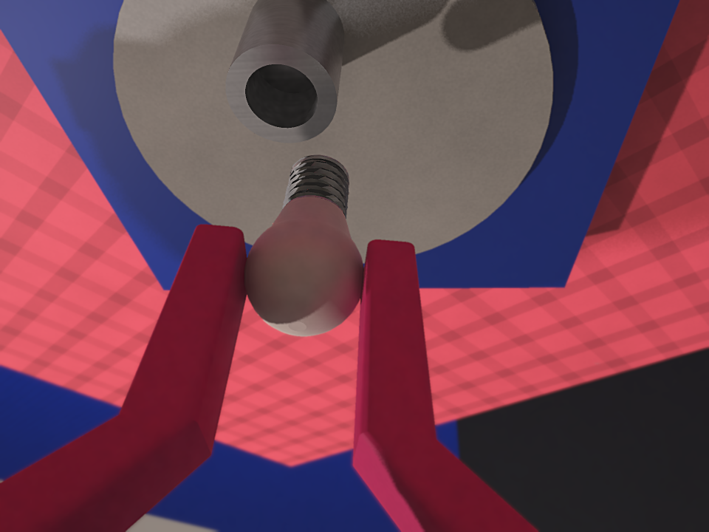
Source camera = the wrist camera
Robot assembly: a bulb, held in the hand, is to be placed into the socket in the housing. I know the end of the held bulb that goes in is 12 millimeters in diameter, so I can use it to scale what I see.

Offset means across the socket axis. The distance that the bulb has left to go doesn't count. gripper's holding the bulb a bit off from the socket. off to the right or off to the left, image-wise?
to the right

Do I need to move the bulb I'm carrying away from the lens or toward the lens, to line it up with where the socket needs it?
I need to move it toward the lens.

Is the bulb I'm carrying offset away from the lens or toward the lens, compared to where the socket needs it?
It's offset away from the lens.

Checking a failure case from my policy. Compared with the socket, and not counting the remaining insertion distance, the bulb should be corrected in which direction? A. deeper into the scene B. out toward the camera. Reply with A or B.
B
